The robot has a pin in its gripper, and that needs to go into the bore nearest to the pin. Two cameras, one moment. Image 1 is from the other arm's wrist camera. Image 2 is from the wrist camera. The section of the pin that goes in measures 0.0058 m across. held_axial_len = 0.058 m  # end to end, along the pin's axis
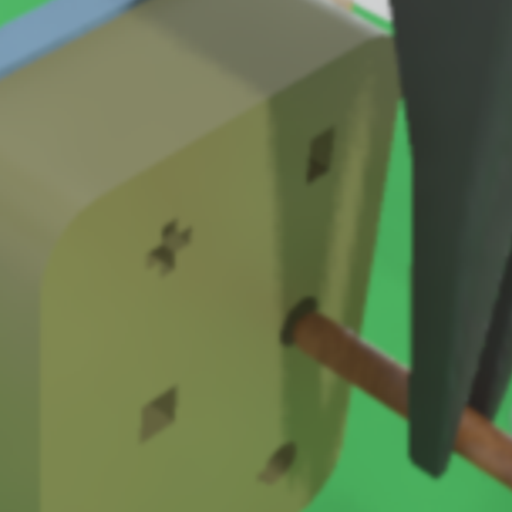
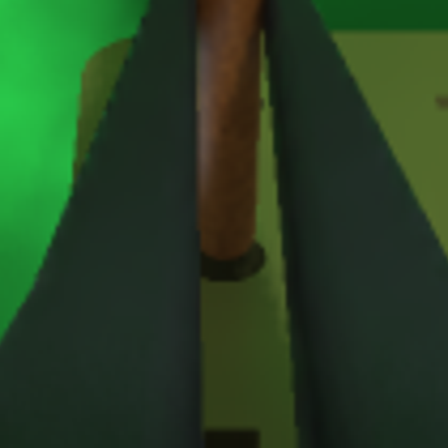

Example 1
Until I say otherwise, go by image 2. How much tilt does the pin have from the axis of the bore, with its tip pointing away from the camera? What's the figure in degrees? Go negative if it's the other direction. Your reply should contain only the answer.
0

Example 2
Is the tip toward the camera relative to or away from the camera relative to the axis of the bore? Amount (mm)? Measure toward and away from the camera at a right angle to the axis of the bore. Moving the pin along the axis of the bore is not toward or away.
0 mm
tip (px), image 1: [299, 324]
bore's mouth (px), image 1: [298, 321]
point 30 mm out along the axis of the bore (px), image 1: [470, 434]
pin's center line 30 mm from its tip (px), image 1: [470, 436]
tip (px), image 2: [224, 252]
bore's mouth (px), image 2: [224, 256]
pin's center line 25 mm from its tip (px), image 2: [228, 19]
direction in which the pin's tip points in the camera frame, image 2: [0.00, 0.87, 0.49]
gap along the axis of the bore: 0 mm
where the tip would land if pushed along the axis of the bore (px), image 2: [224, 254]
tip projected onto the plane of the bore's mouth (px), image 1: [298, 323]

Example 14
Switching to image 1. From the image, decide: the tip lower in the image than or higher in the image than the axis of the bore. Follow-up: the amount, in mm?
0 mm

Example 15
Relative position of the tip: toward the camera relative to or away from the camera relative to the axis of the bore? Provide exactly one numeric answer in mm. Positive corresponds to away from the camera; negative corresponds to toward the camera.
0

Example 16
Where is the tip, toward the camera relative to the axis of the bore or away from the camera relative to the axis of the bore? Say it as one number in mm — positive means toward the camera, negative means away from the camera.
0
